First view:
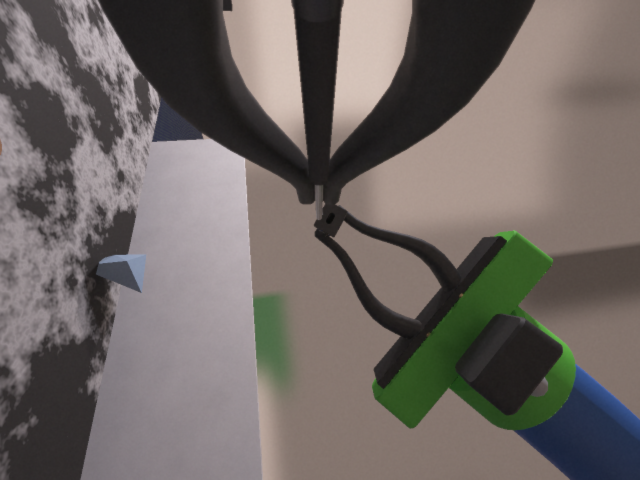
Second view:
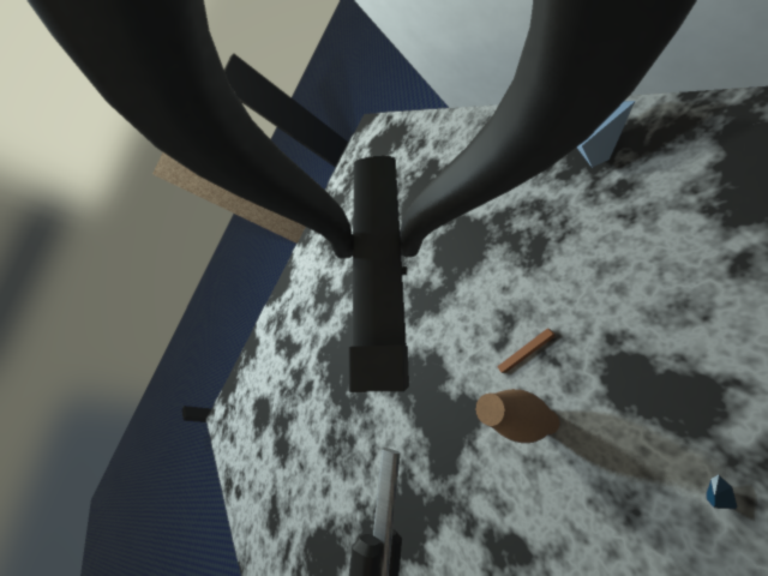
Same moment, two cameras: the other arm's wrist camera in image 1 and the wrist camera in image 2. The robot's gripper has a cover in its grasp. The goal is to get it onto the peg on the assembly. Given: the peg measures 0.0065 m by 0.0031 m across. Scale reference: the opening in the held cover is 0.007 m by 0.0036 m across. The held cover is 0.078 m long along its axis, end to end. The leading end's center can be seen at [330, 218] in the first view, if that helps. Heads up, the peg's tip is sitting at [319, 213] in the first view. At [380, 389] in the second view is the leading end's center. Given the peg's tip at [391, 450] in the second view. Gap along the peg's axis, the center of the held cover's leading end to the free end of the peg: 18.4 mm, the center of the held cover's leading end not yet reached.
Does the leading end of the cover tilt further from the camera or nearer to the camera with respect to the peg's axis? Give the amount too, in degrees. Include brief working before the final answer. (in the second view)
Leading end at [380, 389]
50 mm back along its center line: [376, 236]
If it were straight, that would be at [397, 235]
The difference has a component of 0.8 px further from the camera
At about 0.94 px/mm, that's 0.8 / 0.94 = 0.9 mm
Its rear end leans asin(0.9 / 50) = 1° that way, so its leading end points nearer to the camera
Final answer: 1 degree nearer
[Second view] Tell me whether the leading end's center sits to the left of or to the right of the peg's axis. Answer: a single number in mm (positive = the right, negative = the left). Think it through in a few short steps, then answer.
Leading end at [380, 389], peg at [391, 450]
Gap along the axis ≈ 18.4 mm
Pushed straight on, it lands at [373, 452]
Its miss has a component of 17.4 px to the left
Scale that way ≈ 3.26 px/mm
Offset = 17.4 / 3.26 = 5.3 mm
Final answer: -5.3
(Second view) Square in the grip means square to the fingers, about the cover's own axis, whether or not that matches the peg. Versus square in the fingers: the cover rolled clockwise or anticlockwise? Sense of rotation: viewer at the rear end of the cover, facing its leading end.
clockwise
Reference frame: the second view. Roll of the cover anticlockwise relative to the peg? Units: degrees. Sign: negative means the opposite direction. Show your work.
Across its leading end, its midline runs from [353, 389] to [407, 389]
Matched to the peg, that would run from [360, 388] to [402, 390]
So it's rolled about 30° anticlockwise
Final answer: 30
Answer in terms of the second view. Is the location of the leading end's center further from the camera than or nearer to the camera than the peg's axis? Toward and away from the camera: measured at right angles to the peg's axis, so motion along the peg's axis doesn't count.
nearer
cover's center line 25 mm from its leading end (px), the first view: [331, 222]
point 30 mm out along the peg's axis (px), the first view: [319, 225]
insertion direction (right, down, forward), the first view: [0.00, -0.15, -0.99]
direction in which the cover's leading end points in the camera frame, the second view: [0.03, 0.98, -0.19]
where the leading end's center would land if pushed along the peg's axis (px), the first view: [331, 210]
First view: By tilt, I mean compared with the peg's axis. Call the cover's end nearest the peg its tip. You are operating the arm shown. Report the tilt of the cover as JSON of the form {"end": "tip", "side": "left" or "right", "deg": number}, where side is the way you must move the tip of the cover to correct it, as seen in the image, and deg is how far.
{"end": "tip", "side": "right", "deg": 4}
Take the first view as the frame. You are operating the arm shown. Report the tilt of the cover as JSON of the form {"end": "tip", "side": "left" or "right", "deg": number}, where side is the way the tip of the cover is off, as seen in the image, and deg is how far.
{"end": "tip", "side": "left", "deg": 4}
